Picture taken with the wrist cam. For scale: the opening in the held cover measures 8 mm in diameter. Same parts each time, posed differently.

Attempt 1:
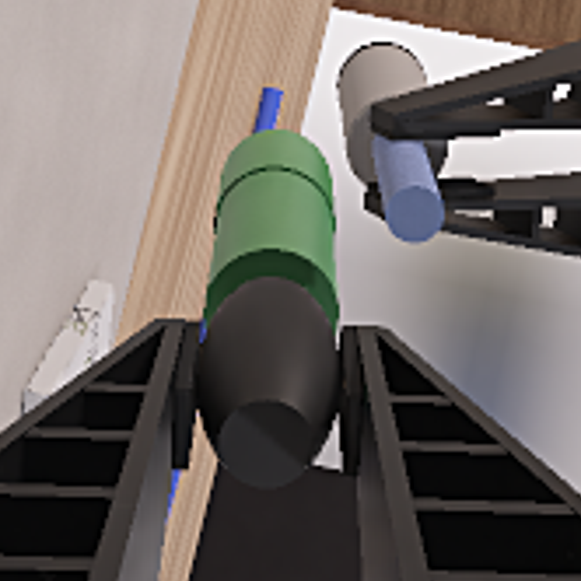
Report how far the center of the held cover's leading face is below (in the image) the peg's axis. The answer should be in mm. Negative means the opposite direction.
-4.3
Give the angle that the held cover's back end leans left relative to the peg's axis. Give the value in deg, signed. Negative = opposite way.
0
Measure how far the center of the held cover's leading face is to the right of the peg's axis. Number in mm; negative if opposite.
-17.6
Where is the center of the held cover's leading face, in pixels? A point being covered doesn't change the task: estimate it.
(276, 183)
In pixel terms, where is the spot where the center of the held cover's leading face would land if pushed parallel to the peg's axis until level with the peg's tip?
(276, 181)

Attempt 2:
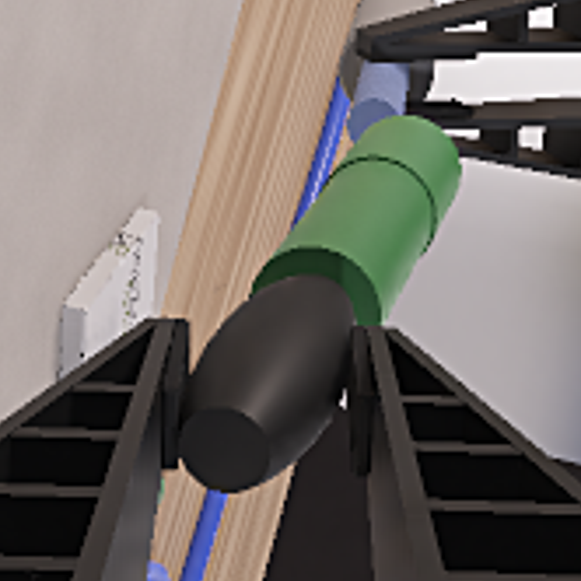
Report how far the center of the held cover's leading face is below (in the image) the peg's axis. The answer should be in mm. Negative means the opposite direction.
0.1
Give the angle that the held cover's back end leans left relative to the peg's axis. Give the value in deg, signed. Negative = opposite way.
8
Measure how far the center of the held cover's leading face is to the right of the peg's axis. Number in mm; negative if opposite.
5.1
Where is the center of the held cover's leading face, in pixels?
(405, 169)
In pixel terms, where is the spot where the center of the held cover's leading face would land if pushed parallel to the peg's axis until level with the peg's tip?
(411, 126)

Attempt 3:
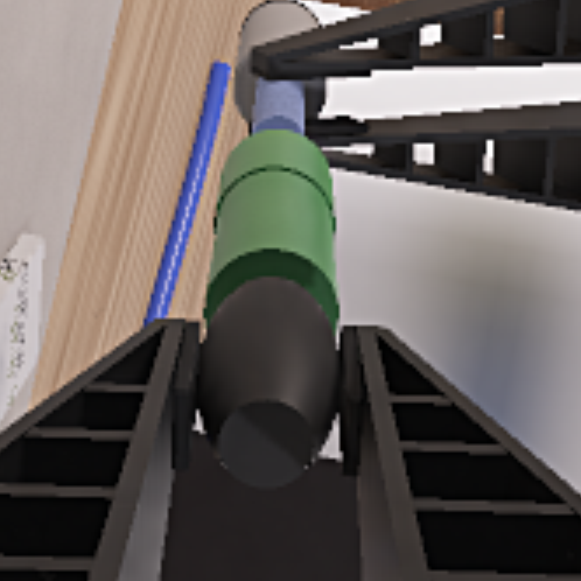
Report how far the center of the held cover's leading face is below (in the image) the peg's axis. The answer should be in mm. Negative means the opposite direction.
0.0
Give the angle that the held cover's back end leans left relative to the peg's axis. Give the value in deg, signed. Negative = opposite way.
0
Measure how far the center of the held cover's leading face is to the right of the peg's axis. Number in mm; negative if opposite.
0.0
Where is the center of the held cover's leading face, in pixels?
(276, 183)
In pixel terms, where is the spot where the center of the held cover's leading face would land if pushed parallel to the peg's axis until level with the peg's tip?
(277, 142)

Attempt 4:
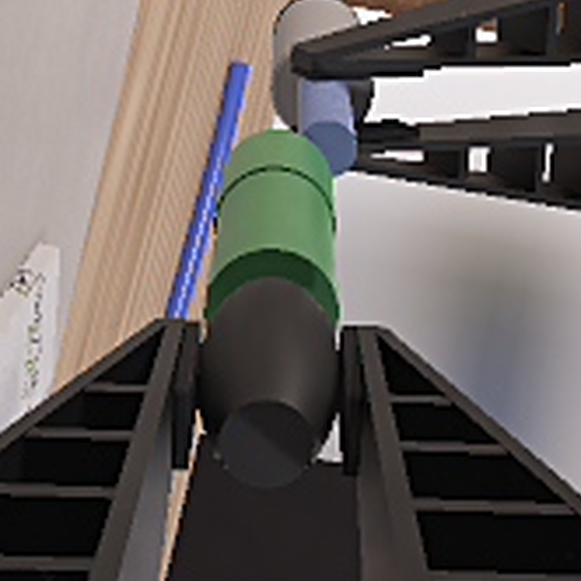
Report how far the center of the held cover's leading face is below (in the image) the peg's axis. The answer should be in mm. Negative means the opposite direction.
4.1
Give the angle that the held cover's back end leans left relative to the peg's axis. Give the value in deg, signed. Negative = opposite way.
0
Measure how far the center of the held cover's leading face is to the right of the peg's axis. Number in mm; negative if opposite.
-6.4
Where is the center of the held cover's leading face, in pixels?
(276, 183)
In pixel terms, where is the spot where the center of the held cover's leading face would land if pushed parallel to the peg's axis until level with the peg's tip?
(276, 181)

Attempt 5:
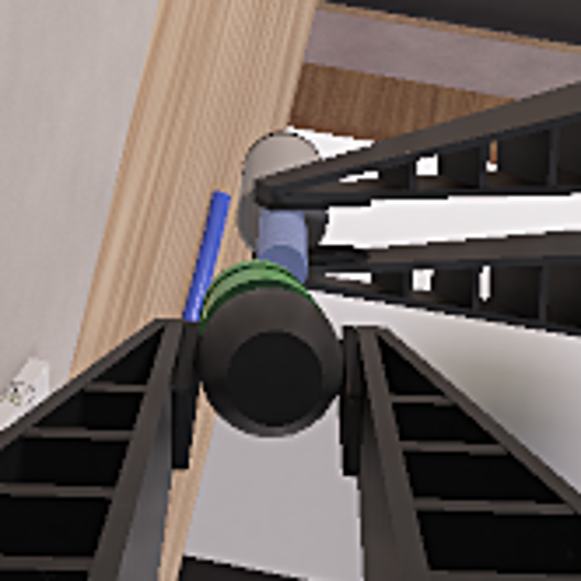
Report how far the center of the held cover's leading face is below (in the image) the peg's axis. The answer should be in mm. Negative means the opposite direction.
-0.6
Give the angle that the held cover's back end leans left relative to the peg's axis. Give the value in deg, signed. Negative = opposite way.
-2
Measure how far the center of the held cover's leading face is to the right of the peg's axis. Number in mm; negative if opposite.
-3.2
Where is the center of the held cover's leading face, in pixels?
(255, 314)
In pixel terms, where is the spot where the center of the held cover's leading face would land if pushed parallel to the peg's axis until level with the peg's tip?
(259, 266)

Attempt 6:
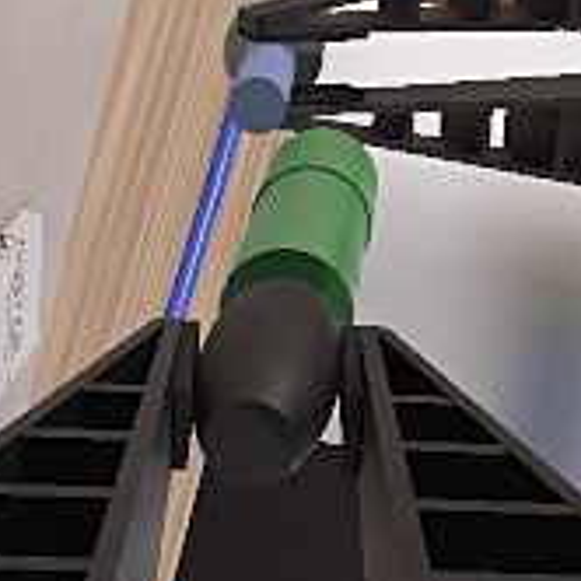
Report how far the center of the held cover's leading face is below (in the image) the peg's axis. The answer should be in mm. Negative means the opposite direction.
7.8
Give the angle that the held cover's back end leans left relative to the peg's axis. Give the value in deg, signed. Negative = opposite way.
3
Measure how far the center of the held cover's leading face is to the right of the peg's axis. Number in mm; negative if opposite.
8.7
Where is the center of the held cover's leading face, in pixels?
(322, 182)
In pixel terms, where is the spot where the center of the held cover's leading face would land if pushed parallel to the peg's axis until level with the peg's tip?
(324, 165)

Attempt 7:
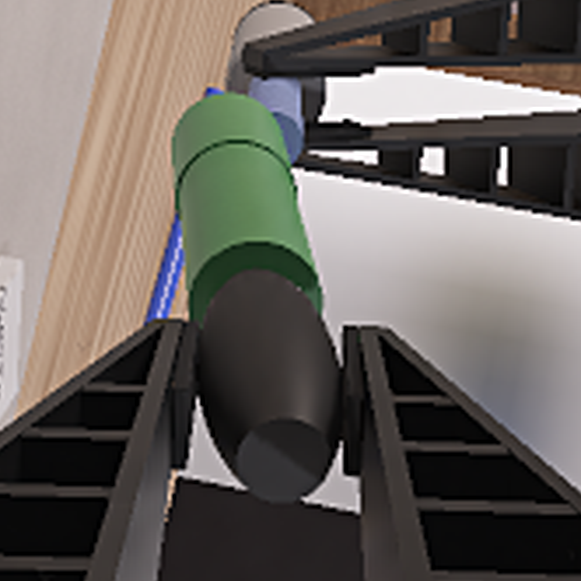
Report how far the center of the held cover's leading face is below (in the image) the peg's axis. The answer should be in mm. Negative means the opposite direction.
0.5
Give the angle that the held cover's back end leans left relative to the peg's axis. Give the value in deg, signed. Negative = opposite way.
-5
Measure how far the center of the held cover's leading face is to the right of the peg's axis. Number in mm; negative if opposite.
-5.6
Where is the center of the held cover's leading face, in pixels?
(227, 147)
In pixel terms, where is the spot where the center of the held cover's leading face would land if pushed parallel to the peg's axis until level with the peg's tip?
(227, 145)
